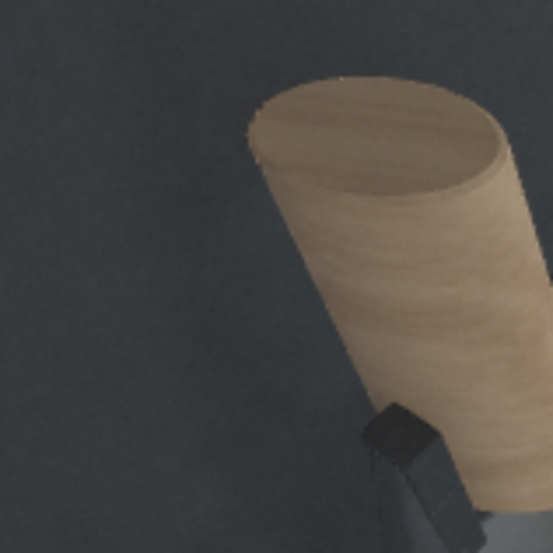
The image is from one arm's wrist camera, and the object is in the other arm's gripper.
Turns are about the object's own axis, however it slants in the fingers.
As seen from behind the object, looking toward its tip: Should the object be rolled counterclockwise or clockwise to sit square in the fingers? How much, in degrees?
Counterclockwise, 27°
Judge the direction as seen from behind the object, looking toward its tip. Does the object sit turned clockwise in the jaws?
Yes
